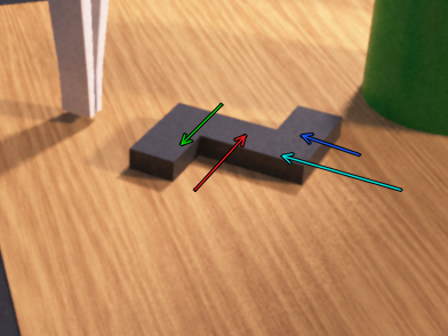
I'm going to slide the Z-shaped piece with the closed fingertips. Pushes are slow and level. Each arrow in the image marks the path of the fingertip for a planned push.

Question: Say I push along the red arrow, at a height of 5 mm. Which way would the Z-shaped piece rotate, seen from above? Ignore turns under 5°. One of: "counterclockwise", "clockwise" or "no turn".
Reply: no turn
